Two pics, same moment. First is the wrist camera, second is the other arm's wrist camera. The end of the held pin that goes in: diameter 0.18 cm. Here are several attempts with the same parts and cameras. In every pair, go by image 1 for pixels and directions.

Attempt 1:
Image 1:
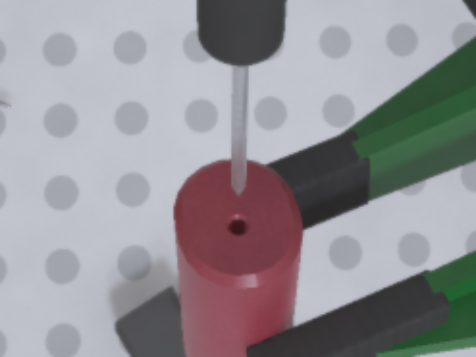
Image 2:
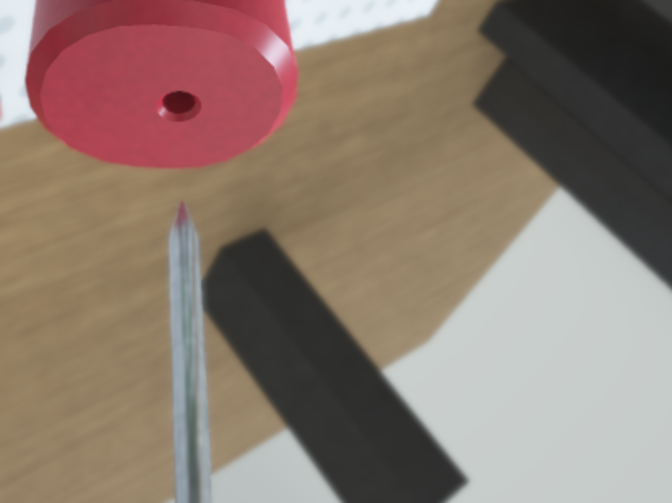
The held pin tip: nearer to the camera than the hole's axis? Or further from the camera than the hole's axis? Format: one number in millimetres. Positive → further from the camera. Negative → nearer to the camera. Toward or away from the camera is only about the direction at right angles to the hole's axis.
0.0
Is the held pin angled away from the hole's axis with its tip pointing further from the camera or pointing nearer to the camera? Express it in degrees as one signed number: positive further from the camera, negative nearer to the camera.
0

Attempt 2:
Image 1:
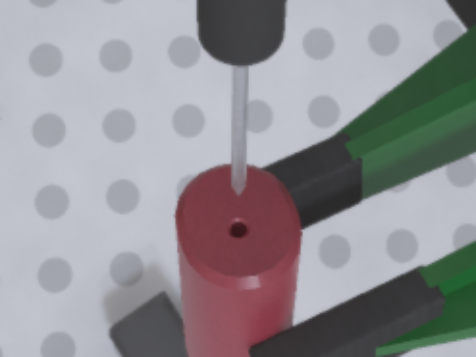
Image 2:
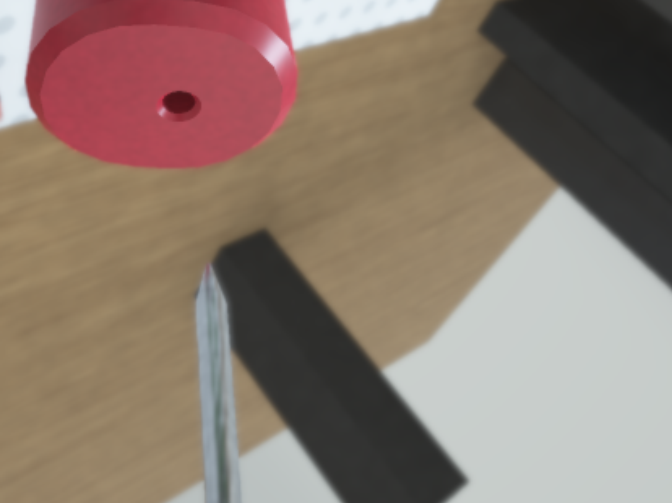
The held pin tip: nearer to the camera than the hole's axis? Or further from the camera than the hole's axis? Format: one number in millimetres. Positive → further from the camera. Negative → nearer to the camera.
-1.6
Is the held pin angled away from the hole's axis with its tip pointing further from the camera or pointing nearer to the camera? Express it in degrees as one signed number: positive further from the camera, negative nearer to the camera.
0

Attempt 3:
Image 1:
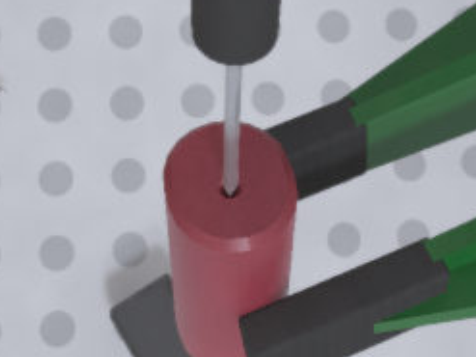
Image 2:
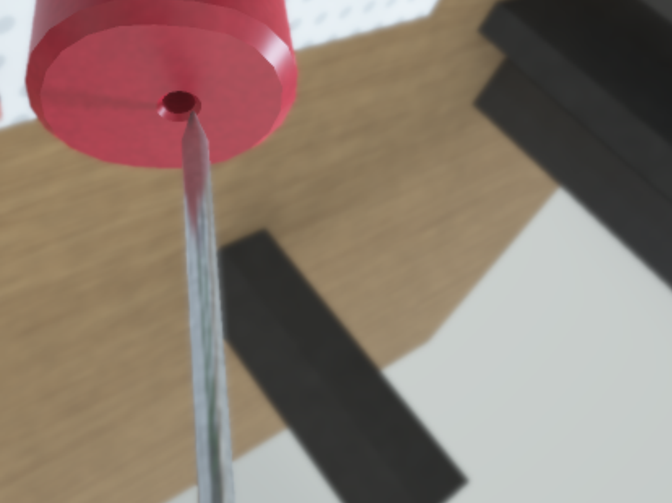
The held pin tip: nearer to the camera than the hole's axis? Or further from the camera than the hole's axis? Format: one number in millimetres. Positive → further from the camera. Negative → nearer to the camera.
-1.1
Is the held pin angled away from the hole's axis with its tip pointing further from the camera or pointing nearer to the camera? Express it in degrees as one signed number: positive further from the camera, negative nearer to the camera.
0

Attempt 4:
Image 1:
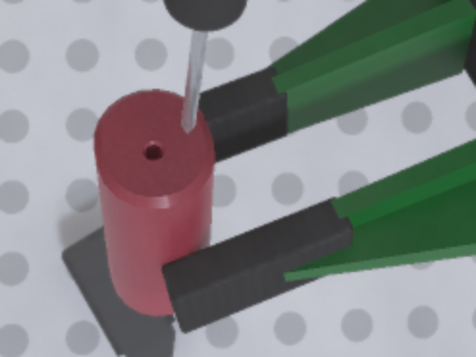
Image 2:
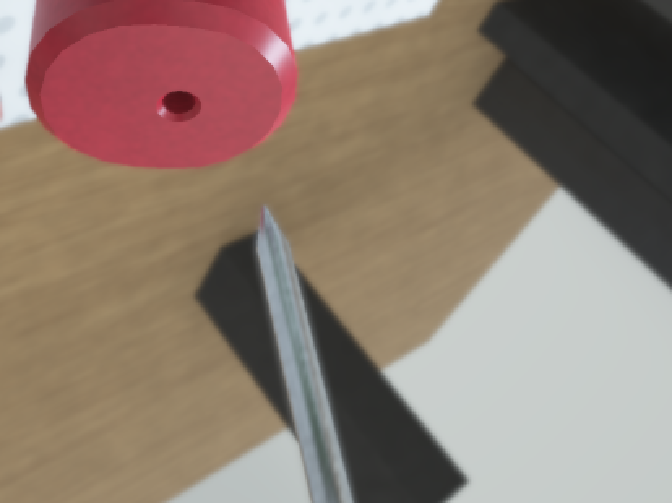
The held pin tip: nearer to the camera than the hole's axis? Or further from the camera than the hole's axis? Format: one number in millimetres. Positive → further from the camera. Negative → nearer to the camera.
-3.3
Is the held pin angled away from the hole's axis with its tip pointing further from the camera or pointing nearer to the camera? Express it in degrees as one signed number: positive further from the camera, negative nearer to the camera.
+4

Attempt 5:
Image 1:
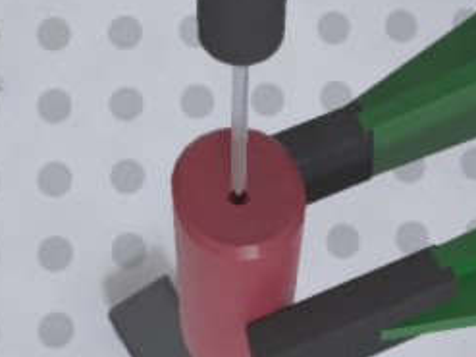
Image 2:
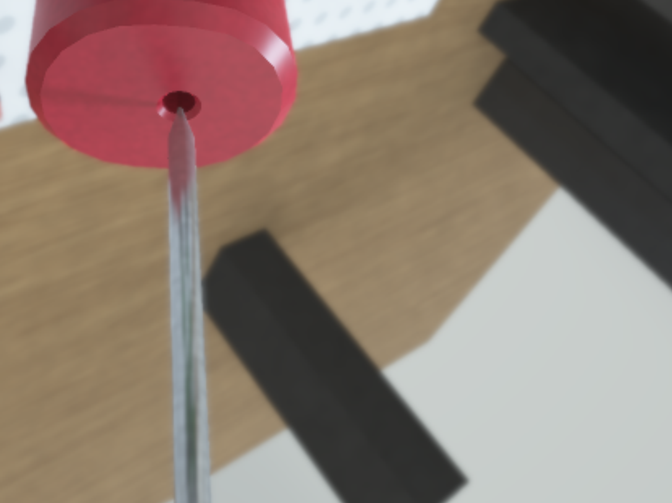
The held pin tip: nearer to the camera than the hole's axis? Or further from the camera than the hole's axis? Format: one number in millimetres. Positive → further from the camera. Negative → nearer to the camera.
-0.1
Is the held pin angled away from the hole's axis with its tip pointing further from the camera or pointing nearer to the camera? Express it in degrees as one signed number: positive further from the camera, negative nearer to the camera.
0
